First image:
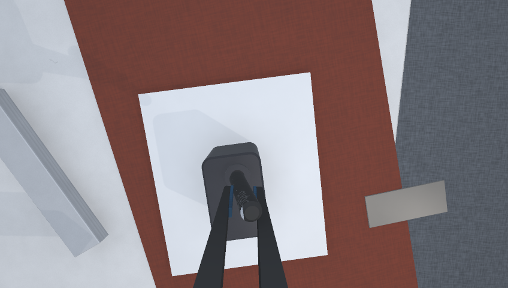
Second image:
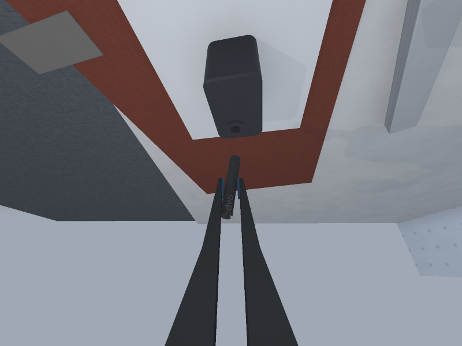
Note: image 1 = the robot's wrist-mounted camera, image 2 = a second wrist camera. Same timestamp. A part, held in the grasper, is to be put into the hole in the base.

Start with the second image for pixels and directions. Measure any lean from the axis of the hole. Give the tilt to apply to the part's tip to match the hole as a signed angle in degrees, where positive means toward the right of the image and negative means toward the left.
-8.5°

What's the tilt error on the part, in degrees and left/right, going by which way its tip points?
8.5° right

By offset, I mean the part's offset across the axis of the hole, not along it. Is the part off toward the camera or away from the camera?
away from the camera

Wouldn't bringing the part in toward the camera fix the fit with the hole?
Yes
